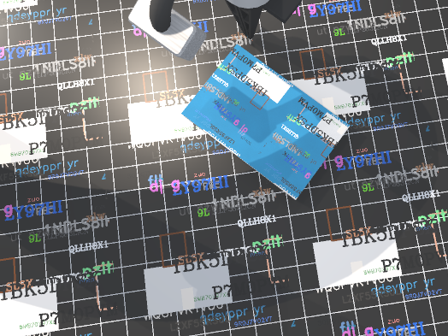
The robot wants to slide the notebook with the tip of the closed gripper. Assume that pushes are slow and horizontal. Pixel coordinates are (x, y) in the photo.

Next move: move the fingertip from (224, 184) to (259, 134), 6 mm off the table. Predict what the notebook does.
It slides along with almost no turn.
